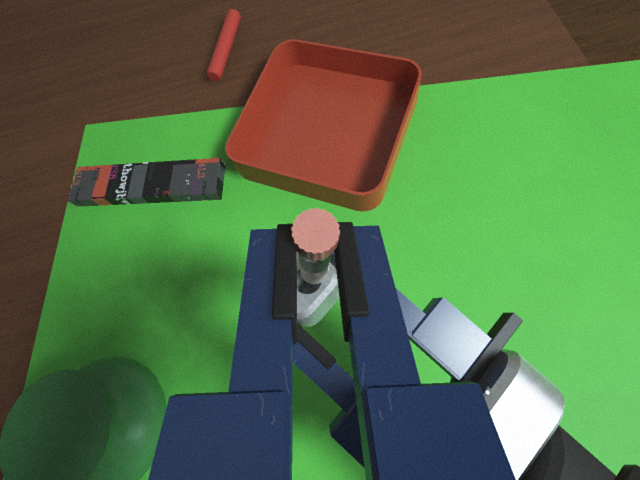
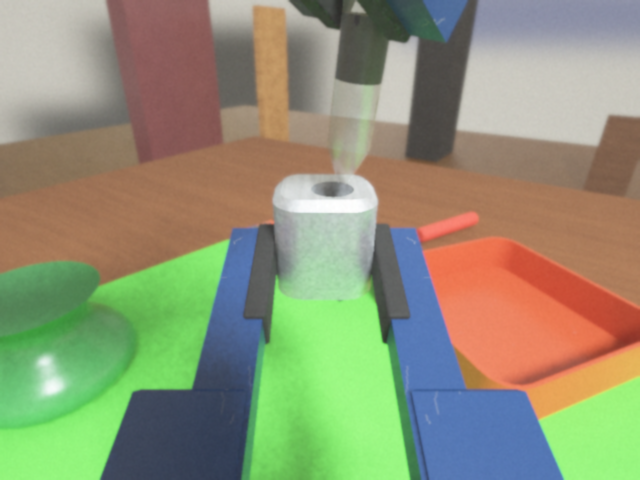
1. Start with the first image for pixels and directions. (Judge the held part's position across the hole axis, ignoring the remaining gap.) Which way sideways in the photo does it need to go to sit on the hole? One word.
left
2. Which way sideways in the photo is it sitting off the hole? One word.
right
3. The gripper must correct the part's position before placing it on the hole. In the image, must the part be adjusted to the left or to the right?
To the left
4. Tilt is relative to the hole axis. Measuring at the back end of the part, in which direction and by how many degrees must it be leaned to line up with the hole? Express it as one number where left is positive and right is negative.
+7°
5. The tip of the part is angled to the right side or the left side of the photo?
It is angled to the left side.
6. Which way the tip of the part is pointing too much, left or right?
It points too much to the left.
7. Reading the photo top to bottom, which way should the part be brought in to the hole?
Toward the bottom
